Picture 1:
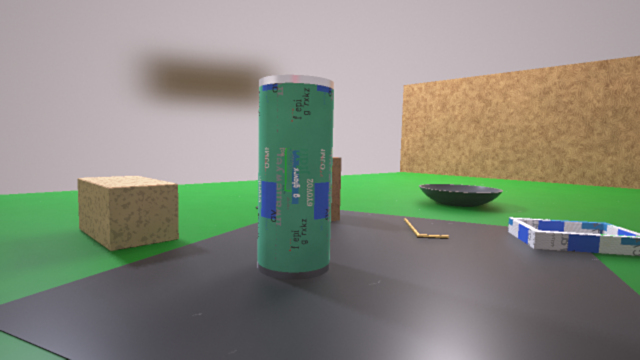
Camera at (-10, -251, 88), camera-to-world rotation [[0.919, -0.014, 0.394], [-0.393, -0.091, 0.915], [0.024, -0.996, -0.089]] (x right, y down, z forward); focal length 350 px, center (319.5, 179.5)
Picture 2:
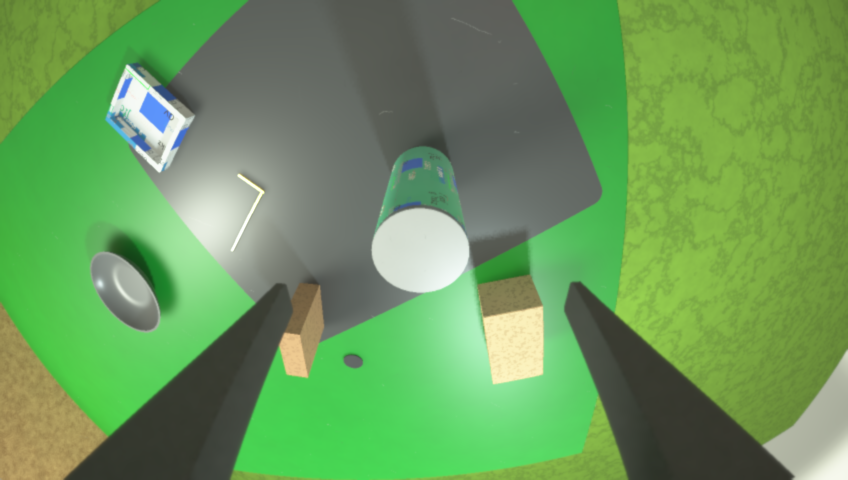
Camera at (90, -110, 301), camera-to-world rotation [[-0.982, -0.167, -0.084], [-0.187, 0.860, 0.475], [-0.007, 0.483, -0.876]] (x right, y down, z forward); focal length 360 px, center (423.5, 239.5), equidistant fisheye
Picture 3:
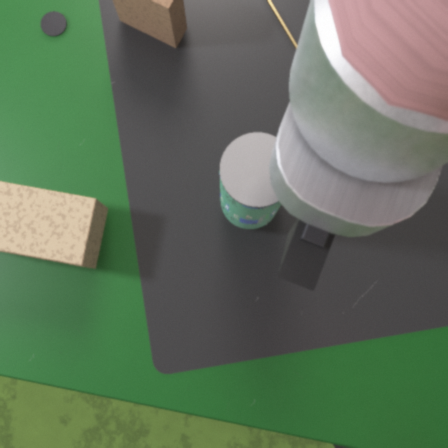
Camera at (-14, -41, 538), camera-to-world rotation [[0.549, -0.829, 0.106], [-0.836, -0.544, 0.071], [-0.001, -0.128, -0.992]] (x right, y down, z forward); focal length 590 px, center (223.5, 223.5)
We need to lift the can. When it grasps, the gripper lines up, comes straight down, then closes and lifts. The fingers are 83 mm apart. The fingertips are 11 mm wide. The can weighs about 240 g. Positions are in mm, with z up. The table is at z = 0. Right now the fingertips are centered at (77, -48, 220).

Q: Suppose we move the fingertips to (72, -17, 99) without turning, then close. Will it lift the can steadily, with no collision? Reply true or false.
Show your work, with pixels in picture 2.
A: Open fingertips: (359, 217) and (491, 216)
Their height above the table: 99 mm
Way in: clear.
The fingers overlap it by 35 mm from their tips.
Width at the pads: 53 mm
Once gripped, the pads press on it head-on.
Weight: about 240 g
Center of mass: (421, 204), 6 mm horizontally from the middle of where it's gripped
The pads can hold that.
Answer: true
